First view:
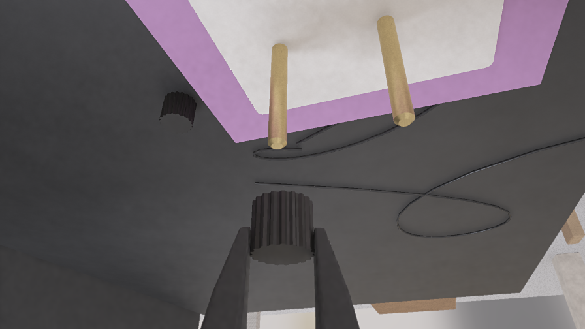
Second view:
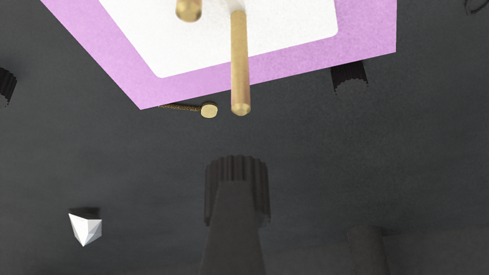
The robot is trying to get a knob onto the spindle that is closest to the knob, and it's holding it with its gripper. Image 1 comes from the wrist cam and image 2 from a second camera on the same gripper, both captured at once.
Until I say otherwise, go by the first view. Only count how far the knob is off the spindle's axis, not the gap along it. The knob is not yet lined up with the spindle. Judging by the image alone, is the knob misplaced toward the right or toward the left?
Toward the right
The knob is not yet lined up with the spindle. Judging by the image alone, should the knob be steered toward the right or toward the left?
Toward the left
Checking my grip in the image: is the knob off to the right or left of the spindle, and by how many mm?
Right, 3 mm
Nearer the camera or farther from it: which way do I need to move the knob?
Farther from it.
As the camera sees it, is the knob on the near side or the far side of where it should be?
the near side
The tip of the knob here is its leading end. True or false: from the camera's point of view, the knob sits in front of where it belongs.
True
